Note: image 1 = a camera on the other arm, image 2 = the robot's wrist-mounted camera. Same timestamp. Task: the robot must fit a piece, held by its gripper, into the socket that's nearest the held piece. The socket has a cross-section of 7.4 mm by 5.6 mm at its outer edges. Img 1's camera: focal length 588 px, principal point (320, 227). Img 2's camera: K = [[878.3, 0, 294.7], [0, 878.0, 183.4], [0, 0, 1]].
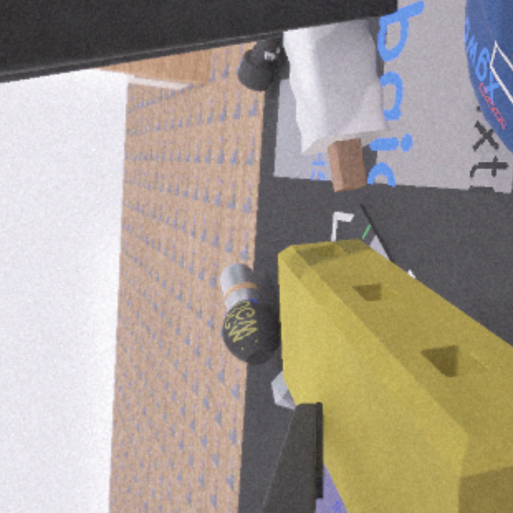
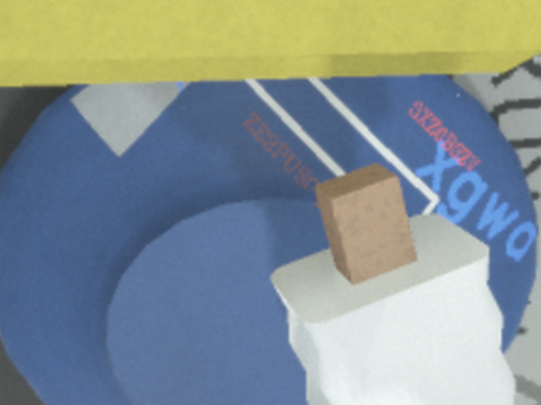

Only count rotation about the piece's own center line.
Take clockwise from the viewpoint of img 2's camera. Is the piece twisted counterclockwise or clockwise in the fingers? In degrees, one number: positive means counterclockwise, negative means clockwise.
19
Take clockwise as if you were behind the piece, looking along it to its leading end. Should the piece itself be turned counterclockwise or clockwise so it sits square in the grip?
Counterclockwise
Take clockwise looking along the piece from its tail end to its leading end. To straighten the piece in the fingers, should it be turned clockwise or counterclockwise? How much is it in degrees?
19 degrees counterclockwise
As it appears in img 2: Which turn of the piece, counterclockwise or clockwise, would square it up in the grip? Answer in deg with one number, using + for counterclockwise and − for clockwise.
-19
